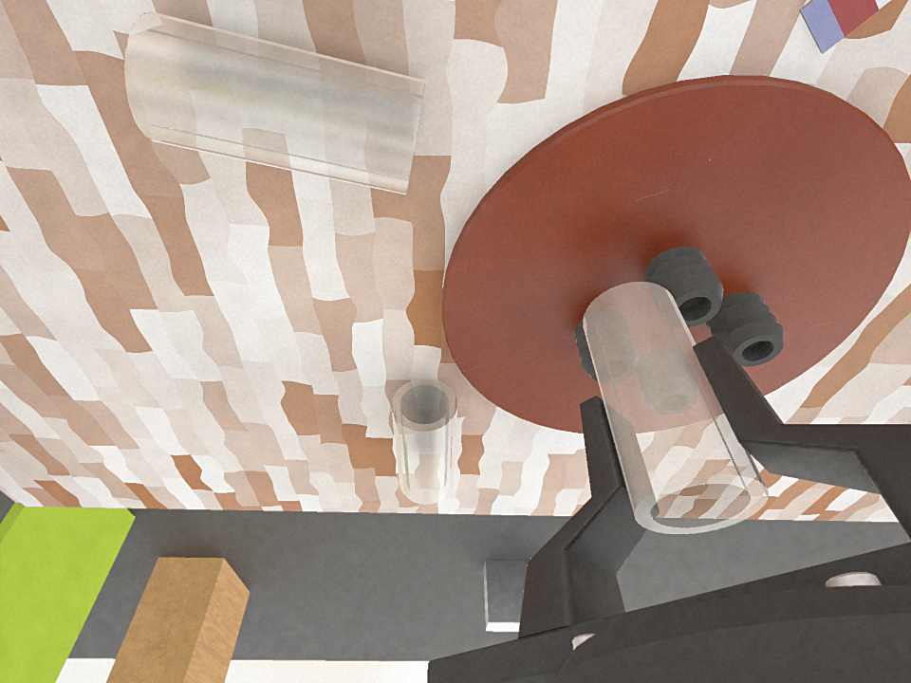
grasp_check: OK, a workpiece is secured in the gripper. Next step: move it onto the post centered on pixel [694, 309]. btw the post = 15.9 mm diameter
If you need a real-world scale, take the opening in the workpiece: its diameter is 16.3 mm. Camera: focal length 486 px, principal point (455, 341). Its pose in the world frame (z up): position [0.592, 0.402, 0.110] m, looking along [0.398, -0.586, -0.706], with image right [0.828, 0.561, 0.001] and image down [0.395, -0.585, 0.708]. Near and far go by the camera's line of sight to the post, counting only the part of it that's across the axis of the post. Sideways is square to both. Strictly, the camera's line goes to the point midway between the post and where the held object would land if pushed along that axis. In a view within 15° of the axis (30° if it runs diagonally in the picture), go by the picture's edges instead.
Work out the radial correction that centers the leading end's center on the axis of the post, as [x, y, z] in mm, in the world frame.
[13.2, 10.0, 0.0]

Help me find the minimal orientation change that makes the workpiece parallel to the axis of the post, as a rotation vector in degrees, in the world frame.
[0, 0, 0]

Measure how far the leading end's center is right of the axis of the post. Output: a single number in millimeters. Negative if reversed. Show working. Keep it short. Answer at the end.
Leading end at (627, 316), post at (694, 309)
Gap along the axis ≈ 1.6 mm
Pushed straight on, it lands at (626, 312)
Its miss has a component of 63.5 px left
Scale that way ≈ 4.39 px/mm
Offset = 63.5 / 4.39 = 14.5 mm
Final answer: -14.5

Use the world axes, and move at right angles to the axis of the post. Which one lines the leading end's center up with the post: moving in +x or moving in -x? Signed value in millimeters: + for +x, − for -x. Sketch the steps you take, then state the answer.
Move right ≈ 14.5 mm, along [0.40, 0.92, 0.00]
Move away from the camera ≈ 8.1 mm, along [0.92, -0.40, 0.00]
x: 14.5 × 0.4 + 8.1 × 0.92 = 13.3 mm
Final answer: 13.3

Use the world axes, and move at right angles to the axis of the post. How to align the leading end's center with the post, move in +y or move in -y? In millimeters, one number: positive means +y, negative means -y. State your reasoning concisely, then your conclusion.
Move right ≈ 14.5 mm, along [0.40, 0.92, 0.00]
Move away from the camera ≈ 8.1 mm, along [0.92, -0.40, 0.00]
y: 14.5 × 0.92 + 8.1 × -0.4 = 10.1 mm
Final answer: 10.1
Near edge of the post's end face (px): (688, 292)
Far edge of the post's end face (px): (700, 324)
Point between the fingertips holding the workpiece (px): (660, 389)
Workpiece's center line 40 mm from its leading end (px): (681, 459)
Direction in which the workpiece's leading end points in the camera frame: [0.00, -0.71, 0.71]
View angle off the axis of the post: 48 degrees
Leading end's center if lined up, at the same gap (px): (696, 313)
